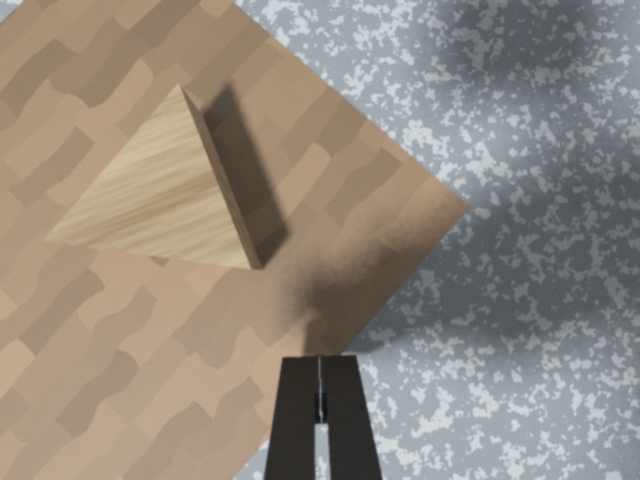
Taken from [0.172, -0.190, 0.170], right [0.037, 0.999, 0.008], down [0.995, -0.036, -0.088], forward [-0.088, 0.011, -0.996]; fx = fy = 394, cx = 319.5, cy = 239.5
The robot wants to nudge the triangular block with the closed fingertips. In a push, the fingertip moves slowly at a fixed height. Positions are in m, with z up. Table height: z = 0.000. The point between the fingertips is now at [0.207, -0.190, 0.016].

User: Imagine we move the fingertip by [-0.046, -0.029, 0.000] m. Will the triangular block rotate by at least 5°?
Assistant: Yes.
